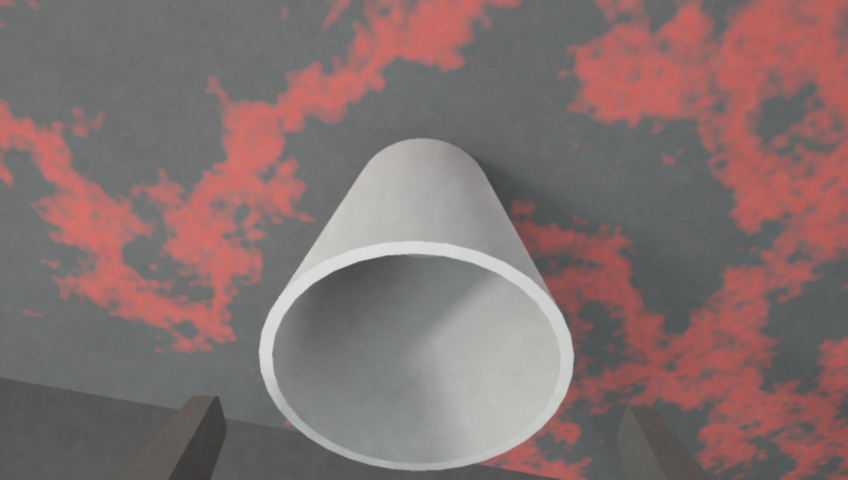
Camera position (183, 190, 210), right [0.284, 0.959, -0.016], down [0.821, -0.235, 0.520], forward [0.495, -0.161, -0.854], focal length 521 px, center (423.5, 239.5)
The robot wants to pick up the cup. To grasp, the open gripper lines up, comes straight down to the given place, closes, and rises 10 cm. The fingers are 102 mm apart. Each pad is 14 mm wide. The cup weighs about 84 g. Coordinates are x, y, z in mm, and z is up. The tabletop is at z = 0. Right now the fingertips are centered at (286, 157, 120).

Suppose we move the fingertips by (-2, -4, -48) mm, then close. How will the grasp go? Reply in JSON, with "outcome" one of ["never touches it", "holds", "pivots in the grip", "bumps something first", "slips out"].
{"outcome": "holds"}

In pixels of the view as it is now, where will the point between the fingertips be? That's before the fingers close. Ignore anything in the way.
(412, 297)

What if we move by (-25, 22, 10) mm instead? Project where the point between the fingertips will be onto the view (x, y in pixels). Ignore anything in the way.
(486, 357)

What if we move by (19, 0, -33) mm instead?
(440, 372)

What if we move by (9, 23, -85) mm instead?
(489, 246)

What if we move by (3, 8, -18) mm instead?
(452, 367)
